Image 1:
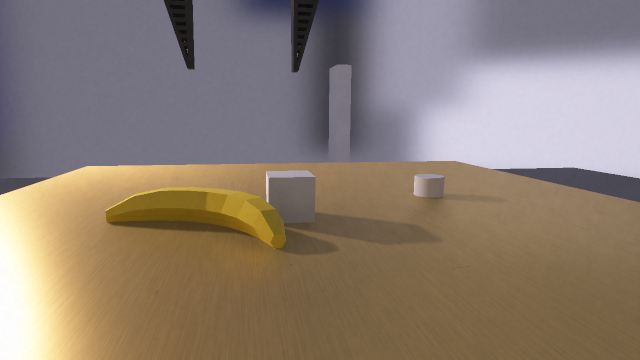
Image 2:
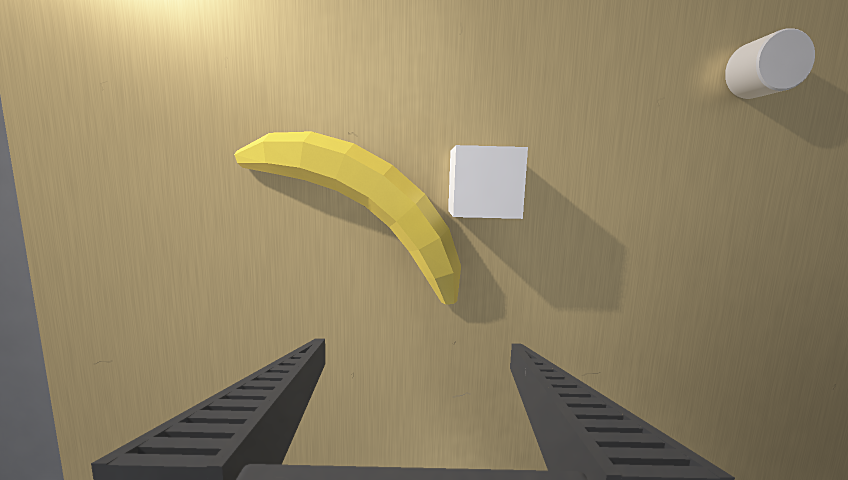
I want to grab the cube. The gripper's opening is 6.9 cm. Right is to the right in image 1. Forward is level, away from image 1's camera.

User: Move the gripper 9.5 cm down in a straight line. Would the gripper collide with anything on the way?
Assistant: No.
